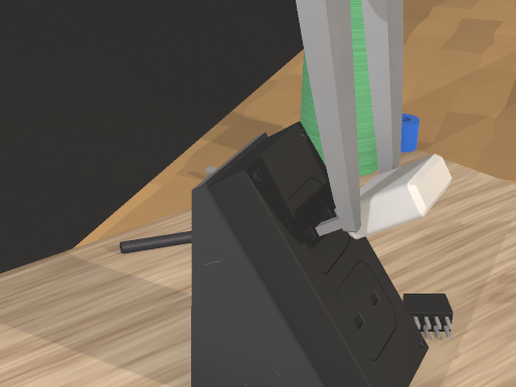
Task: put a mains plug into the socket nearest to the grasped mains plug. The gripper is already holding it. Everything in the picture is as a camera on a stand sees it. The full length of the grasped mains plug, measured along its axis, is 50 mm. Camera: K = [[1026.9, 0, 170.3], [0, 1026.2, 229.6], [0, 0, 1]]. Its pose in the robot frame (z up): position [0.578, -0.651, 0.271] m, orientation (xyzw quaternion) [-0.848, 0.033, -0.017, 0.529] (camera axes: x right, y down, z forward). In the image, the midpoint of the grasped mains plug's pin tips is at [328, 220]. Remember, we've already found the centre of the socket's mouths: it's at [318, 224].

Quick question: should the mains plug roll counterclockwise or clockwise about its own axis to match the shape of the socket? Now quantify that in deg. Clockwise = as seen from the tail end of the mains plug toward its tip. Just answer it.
3 deg counterclockwise
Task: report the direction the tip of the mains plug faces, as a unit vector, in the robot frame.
[-0.72, 0.45, -0.52]
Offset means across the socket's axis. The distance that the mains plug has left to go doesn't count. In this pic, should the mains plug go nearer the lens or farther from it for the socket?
Nearer
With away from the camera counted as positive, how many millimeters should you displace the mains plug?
-1.8 mm
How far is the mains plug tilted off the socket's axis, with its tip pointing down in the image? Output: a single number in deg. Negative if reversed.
-3
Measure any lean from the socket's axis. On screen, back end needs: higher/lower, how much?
Higher, 3°
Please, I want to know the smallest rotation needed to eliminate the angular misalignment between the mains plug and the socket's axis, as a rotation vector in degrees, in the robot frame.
[-2, -2, 0]
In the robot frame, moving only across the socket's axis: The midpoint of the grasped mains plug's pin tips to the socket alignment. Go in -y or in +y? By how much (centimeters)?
0.13 cm -y
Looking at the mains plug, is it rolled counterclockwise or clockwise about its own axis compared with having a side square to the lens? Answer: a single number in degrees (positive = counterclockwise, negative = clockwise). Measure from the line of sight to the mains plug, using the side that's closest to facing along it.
+12
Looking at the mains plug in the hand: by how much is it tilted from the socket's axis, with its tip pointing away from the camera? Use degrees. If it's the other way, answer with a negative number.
0
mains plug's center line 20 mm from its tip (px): [369, 205]
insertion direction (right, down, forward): [-0.73, 0.35, 0.59]
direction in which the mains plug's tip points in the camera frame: [-0.75, 0.30, 0.59]
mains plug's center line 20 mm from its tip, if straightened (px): [368, 203]
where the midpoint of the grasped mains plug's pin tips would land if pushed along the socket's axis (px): [320, 223]
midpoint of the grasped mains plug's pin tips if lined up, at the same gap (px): [326, 220]
